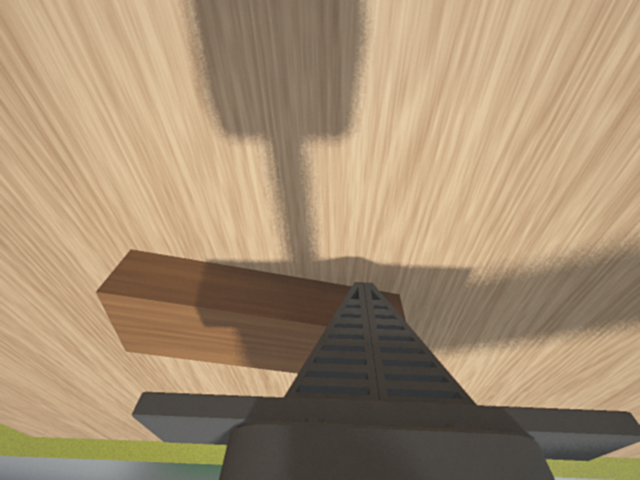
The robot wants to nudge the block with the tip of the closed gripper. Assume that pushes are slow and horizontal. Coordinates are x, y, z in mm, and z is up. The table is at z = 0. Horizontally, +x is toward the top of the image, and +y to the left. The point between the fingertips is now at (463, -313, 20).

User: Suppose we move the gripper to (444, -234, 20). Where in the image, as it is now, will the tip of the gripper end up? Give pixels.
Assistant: (185, 311)

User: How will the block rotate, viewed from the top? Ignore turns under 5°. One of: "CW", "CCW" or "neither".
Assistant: CCW

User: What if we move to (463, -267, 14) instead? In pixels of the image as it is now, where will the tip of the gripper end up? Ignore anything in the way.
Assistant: (254, 275)

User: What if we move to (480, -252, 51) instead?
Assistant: (167, 327)

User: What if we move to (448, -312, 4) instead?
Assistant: (355, 282)

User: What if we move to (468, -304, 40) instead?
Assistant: (342, 325)

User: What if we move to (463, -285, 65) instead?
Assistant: (278, 408)

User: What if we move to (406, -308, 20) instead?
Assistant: (344, 356)
